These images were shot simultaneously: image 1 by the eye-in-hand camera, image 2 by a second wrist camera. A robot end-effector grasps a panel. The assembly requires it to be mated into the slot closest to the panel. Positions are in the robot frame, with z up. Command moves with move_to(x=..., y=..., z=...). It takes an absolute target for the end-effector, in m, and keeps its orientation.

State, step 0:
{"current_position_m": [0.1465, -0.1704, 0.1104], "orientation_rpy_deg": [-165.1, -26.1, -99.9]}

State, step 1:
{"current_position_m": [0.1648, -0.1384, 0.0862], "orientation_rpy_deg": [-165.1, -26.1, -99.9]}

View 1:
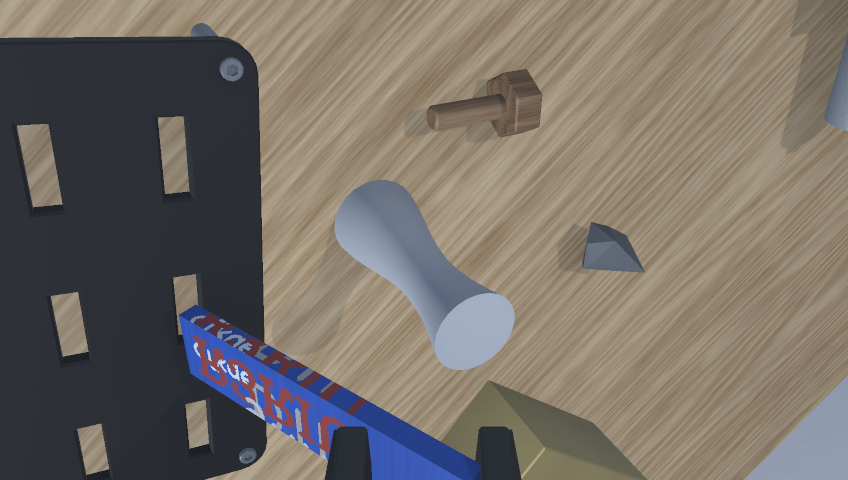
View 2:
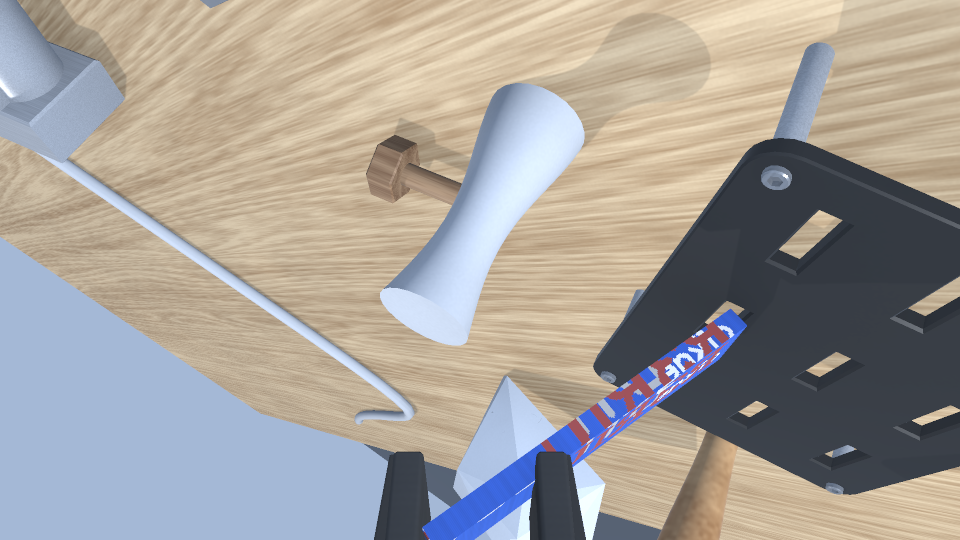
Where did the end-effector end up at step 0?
[0.1465, -0.1704, 0.1104]
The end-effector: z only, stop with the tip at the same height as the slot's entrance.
move_to(x=0.1648, y=-0.1384, z=0.0813)
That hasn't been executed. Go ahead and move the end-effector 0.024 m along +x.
move_to(x=0.1888, y=-0.1384, z=0.0862)
